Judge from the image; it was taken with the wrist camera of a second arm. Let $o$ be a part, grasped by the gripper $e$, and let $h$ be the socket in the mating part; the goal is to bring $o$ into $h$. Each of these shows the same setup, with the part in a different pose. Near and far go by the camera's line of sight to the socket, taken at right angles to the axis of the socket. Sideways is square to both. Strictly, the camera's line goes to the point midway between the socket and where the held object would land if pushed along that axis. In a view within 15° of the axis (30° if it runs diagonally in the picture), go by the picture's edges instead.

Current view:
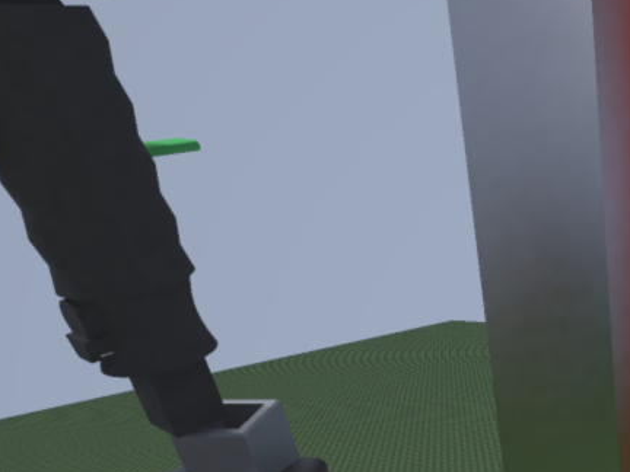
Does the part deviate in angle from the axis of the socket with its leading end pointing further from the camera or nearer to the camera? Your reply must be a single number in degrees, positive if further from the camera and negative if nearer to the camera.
0
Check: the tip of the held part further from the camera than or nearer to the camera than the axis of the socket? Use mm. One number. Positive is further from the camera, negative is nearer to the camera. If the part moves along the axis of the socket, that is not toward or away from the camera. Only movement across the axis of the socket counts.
-0.1
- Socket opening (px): (227, 416)

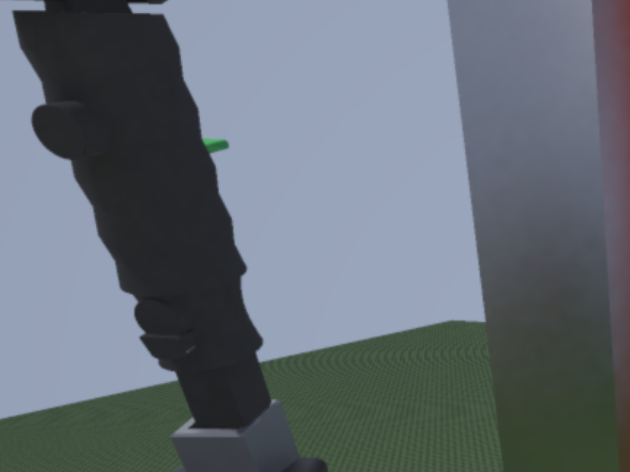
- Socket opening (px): (227, 416)

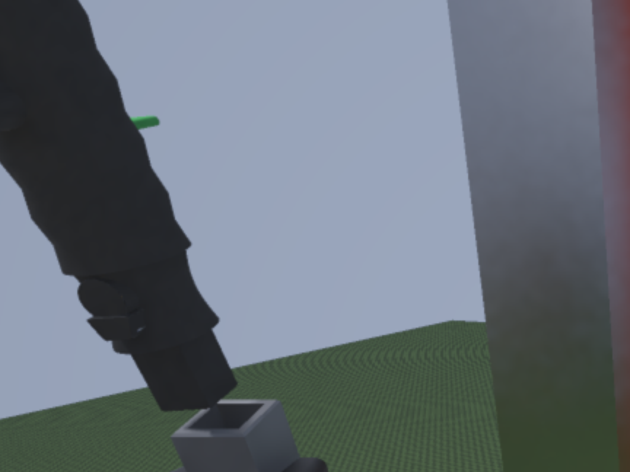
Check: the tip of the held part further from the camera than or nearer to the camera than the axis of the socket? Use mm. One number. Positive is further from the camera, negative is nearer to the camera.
+1.9
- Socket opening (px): (227, 416)

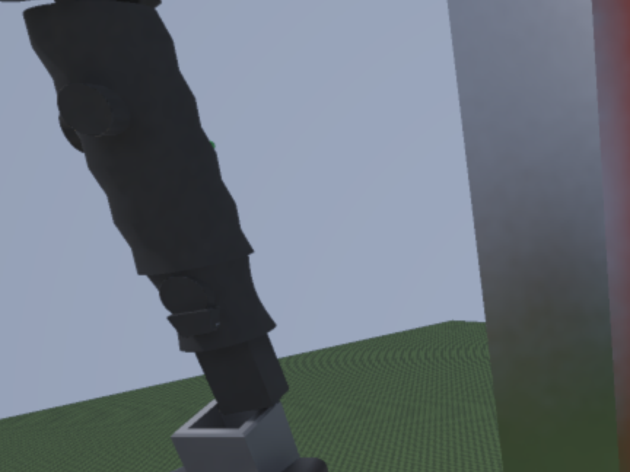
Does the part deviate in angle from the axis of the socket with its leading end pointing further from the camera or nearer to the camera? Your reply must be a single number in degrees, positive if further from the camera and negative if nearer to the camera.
-9
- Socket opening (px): (227, 416)

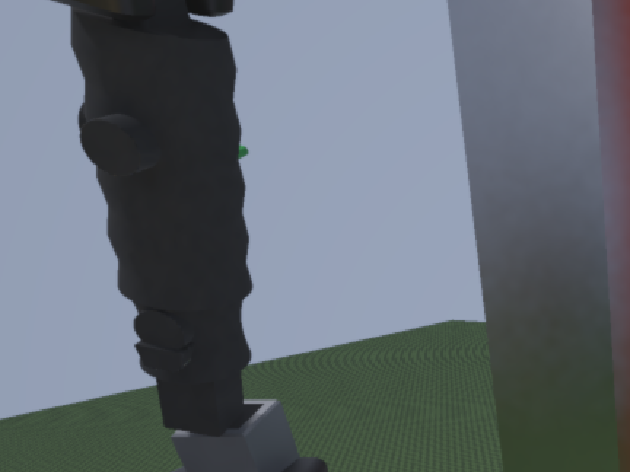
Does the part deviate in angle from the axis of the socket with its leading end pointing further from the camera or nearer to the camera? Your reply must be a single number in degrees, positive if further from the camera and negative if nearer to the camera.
+11
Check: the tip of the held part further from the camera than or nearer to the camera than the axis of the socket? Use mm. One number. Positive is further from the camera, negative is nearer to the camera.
-1.9
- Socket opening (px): (227, 416)

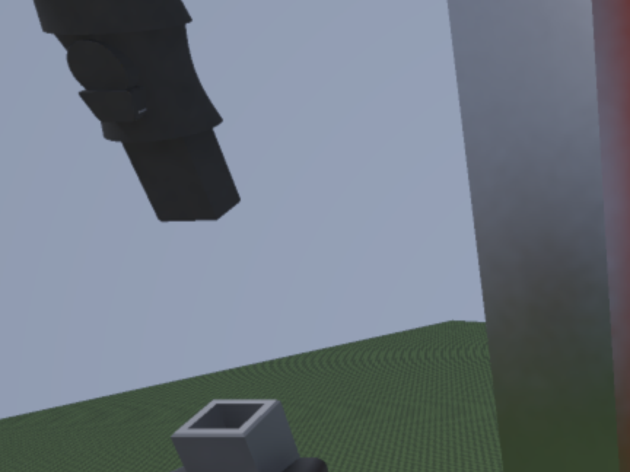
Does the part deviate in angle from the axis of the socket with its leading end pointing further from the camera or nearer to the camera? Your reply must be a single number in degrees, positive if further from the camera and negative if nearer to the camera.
+5
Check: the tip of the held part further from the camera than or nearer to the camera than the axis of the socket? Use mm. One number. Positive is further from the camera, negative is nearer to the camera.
+1.2
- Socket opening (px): (227, 416)

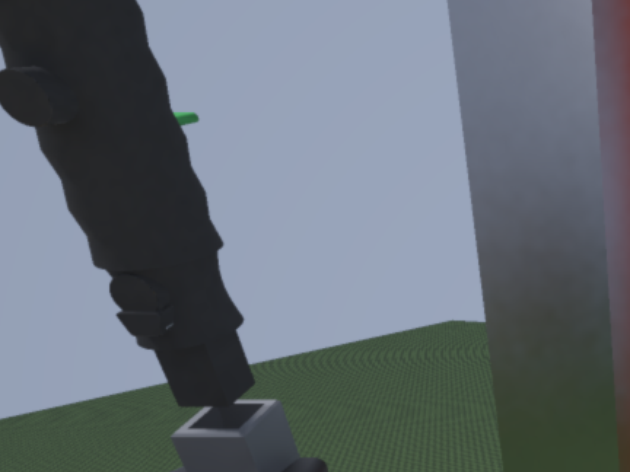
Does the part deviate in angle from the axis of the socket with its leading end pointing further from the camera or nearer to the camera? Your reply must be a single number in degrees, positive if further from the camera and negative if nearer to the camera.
0
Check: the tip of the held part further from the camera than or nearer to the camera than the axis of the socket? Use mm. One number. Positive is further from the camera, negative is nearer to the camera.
0.0
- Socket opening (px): (227, 416)

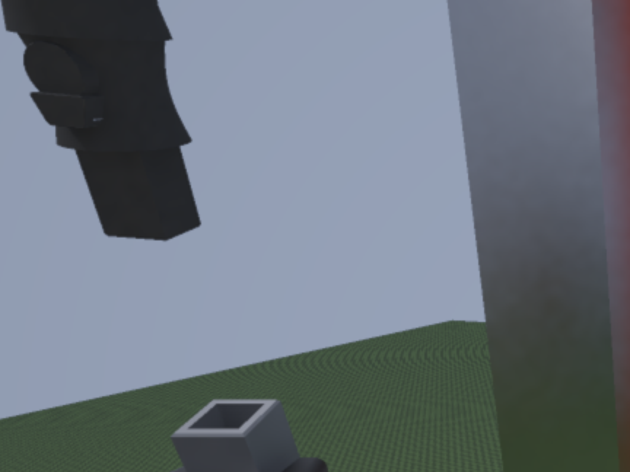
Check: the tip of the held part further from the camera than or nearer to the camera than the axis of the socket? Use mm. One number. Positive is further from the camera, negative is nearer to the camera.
-2.4
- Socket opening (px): (227, 416)
